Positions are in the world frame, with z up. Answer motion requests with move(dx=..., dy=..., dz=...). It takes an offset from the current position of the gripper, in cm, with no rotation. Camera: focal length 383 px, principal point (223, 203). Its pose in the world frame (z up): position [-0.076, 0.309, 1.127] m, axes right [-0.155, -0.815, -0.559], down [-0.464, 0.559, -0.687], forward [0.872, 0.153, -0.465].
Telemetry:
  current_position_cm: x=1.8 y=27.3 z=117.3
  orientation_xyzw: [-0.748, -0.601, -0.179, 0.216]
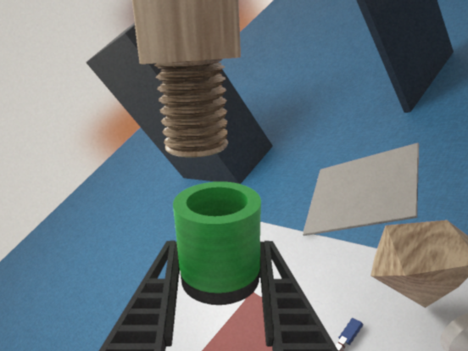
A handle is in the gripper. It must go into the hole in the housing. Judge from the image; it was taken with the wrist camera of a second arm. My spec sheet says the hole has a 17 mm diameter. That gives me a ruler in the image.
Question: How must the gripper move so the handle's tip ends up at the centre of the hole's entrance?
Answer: move(dx=0.2, dy=0.5, dz=-1.7)
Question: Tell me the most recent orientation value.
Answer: [-0.748, -0.601, -0.179, 0.216]
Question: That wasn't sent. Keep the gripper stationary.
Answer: move(dx=0.0, dy=0.0, dz=0.0)
